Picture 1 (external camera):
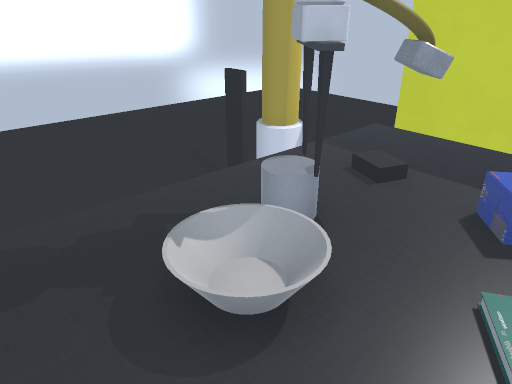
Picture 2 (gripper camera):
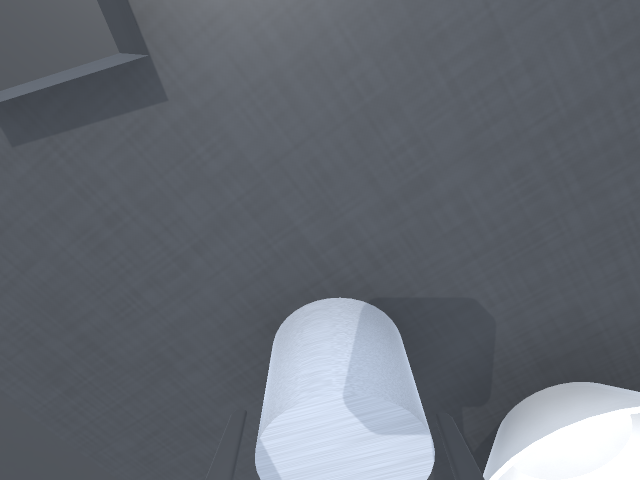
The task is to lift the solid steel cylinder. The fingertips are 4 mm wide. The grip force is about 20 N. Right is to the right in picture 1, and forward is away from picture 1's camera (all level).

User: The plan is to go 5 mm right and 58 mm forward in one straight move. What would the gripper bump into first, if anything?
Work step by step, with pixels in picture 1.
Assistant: Path of the gripper's tip: [309, 164] to [307, 147]
Height above the table: 57 mm to 57 mm
After 7 mm, a finger hits the solid steel cylinder at [314, 172].
Answer: The solid steel cylinder
